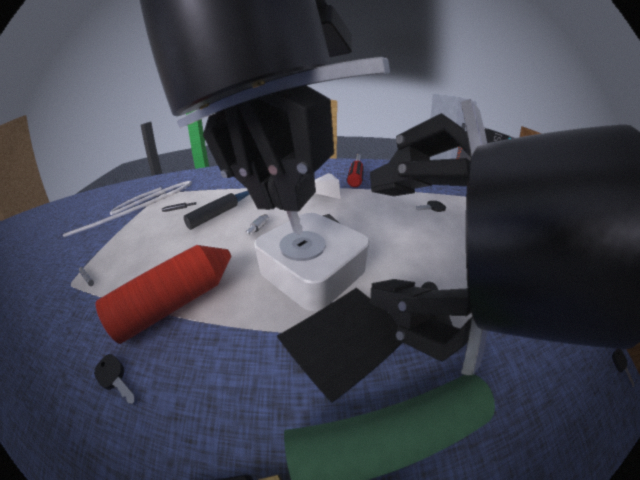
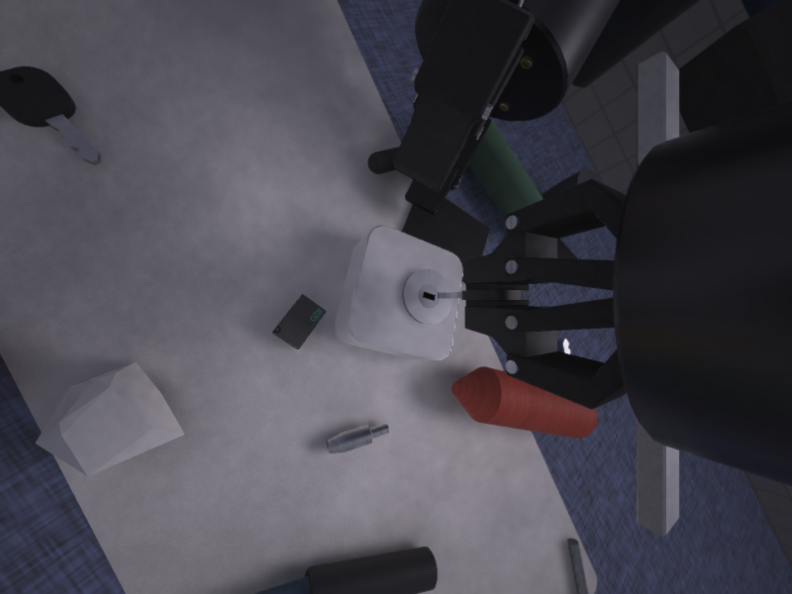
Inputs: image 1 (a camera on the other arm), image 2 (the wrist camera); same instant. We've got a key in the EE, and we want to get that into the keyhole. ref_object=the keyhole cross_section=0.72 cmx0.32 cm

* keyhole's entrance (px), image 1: [302, 243]
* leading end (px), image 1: [299, 233]
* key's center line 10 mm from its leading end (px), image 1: [295, 219]
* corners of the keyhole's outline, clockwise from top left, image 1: [296, 244], [304, 239], [308, 241], [299, 247]
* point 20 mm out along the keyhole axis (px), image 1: [300, 215]
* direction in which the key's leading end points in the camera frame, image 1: [0.21, 0.77, 0.61]
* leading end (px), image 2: [439, 295]
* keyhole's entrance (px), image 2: [429, 296]
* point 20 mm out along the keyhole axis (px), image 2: [452, 289]
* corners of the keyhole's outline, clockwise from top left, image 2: [423, 291], [435, 295], [434, 301], [422, 297]
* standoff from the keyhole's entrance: 8 mm
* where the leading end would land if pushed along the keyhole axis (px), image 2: [430, 297]
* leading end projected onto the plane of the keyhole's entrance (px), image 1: [300, 243]

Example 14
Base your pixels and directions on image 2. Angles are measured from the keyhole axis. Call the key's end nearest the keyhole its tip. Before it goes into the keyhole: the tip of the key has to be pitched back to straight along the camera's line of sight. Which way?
Away from the lens

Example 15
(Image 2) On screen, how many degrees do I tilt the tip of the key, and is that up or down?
10.8°, down

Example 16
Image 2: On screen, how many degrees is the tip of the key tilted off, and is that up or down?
10.8°, up

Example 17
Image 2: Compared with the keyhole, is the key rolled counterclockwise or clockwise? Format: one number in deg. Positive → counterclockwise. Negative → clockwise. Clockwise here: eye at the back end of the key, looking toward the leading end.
+17.1

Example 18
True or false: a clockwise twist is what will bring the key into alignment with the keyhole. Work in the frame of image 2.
True
